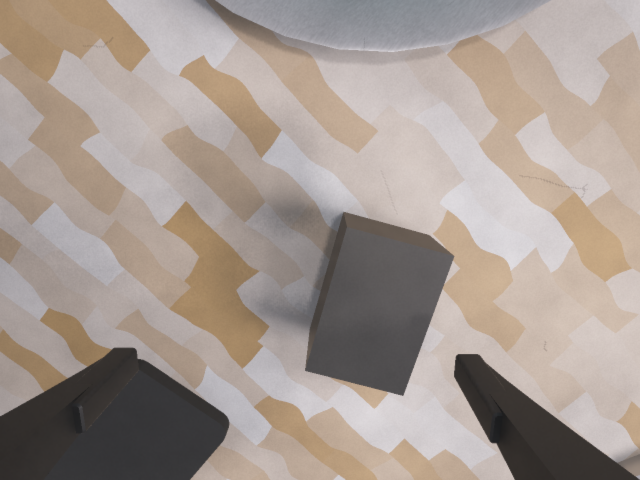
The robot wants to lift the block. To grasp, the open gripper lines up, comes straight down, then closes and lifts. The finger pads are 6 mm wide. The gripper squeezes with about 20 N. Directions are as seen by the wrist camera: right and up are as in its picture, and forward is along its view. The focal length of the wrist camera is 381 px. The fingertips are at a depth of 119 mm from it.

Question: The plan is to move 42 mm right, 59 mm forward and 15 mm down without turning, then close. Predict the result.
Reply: It's held firmly, and lifts cleanly.

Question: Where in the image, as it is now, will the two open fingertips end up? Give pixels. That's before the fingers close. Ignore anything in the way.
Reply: (288, 351) and (500, 355)

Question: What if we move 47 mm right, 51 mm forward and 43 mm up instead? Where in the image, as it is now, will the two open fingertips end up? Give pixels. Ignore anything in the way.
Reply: (296, 228) and (519, 231)

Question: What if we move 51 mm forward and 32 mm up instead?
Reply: (192, 252) and (413, 255)

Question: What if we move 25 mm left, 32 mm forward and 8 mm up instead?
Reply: (113, 315) and (362, 319)

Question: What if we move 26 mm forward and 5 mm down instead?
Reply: (170, 352) and (430, 357)

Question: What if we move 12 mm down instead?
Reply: (138, 397) and (454, 404)

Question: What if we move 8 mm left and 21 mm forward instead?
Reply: (144, 341) and (412, 346)
